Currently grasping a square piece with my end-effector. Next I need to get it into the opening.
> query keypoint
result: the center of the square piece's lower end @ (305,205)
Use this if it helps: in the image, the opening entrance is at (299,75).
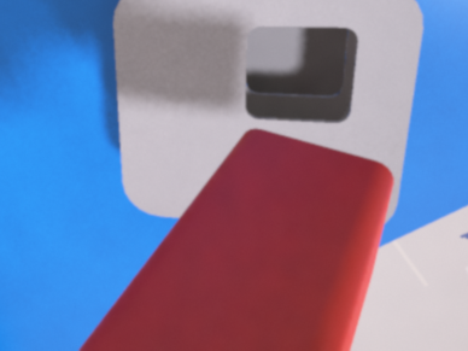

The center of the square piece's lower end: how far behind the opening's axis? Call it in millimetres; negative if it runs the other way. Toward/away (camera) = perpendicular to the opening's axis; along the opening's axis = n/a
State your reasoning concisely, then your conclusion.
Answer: Tip at (305,205), opening at (299,75)
Gap along the axis ≈ 62.2 mm
Pushed straight in, it lands at (290,81)
Its miss has a component of 4.6 px away from the viewer
Scale that way ≈ 3.07 px/mm
Offset = 4.6 / 3.07 = 1.5 mm
Answer: 1.5
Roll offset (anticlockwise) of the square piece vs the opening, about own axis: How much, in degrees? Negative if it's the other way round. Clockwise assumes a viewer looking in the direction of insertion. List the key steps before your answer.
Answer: Across its tip, its midline runs from (236,183) to (382,230)
Matched to the opening, that would run from (236,186) to (383,226)
So it's rolled about 4° clockwise
Answer: -4
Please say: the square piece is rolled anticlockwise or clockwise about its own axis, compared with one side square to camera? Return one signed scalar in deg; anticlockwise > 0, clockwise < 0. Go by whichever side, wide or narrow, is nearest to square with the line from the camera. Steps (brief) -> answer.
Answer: Across its tip, its midline runs from (236,183) to (382,230)
Square to the camera, that would run from (239,171) to (377,242)
So it's rolled about 13° anticlockwise
Answer: 13
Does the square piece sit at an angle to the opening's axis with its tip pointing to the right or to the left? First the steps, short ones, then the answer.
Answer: Tip at (305,205)
30 mm back along its center line: (258,301)
If it were straight, that would be at (319,314)
The difference has a component of 59.0 px to the left
At about 6.23 px/mm, that's 59.0 / 6.23 = 9.5 mm
Its tail end leans asin(9.5 / 30) = 18° that way, so its tip points to the right
Answer: Right
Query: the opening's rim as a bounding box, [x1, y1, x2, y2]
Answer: [244, 25, 359, 123]
